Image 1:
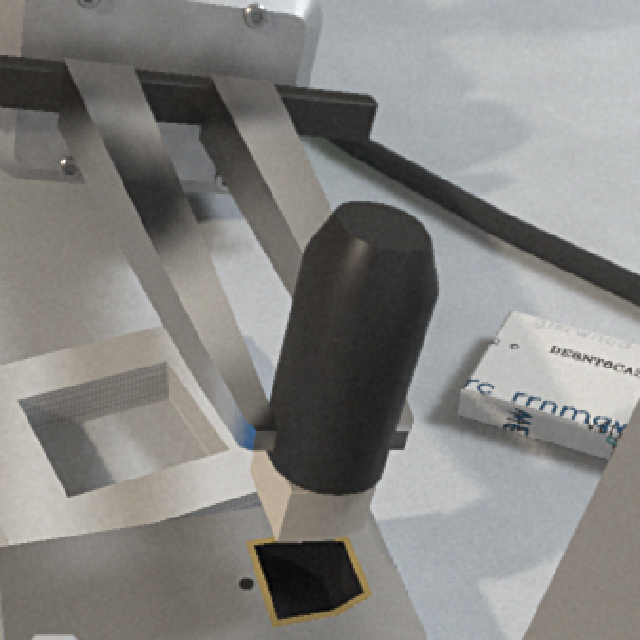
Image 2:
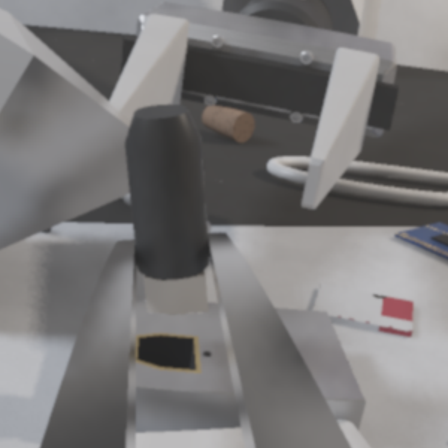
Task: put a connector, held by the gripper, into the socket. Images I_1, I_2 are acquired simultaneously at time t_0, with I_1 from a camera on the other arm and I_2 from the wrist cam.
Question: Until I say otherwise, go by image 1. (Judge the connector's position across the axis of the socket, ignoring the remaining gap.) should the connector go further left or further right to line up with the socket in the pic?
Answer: further right

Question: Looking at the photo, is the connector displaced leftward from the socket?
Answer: Yes

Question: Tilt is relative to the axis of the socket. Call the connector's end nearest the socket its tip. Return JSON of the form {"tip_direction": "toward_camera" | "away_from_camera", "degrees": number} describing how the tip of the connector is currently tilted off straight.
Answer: {"tip_direction": "toward_camera", "degrees": 4}

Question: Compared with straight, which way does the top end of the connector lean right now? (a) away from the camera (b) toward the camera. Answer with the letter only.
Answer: a

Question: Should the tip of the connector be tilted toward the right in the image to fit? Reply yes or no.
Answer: yes

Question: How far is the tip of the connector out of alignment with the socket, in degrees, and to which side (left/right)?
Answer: 10 degrees, left
